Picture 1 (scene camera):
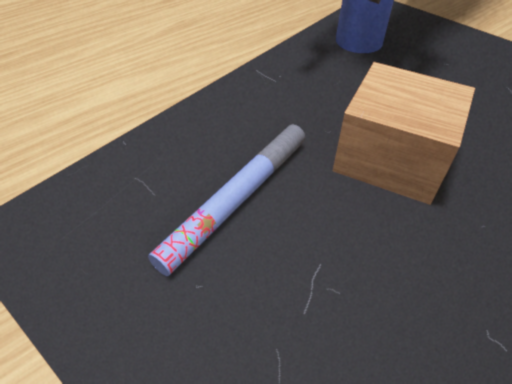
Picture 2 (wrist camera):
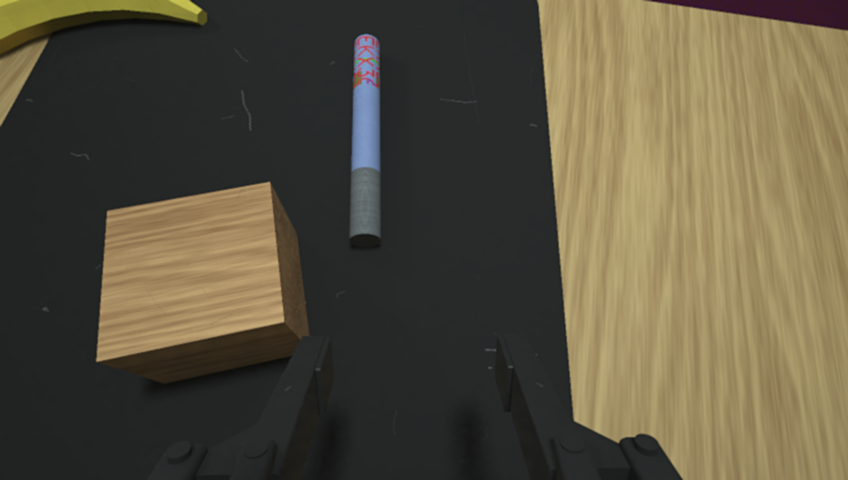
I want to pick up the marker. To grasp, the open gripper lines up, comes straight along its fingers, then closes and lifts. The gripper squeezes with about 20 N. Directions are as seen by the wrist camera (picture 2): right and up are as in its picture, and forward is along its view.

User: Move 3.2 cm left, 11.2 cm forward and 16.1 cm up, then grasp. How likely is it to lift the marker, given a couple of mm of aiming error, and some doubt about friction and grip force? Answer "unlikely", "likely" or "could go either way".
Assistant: unlikely
